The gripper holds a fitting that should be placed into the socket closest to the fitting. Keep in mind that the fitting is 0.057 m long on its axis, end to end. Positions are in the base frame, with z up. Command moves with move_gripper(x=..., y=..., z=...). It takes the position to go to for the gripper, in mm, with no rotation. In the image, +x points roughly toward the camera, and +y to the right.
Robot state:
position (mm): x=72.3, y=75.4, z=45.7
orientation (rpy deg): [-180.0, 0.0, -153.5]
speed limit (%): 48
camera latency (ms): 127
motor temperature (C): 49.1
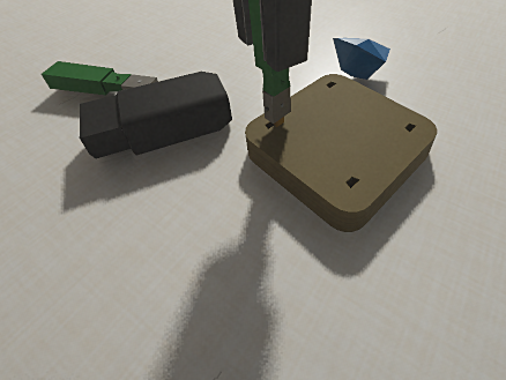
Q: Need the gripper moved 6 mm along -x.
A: move_gripper(x=66.3, y=75.4, z=45.7)
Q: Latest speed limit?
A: 48%
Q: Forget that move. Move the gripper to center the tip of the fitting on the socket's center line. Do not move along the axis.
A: move_gripper(x=72.1, y=72.4, z=45.7)
